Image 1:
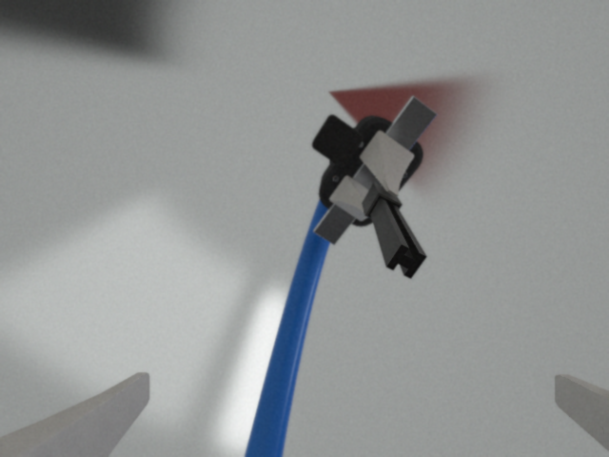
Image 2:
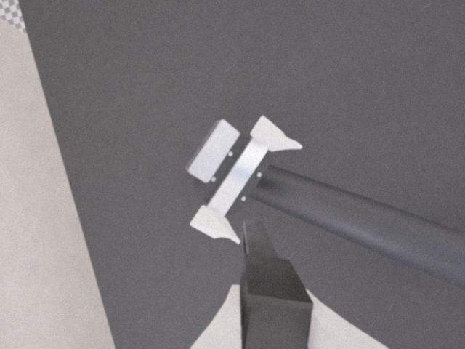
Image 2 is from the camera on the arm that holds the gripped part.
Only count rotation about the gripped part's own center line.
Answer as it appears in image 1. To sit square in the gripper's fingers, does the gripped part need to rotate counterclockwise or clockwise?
clockwise
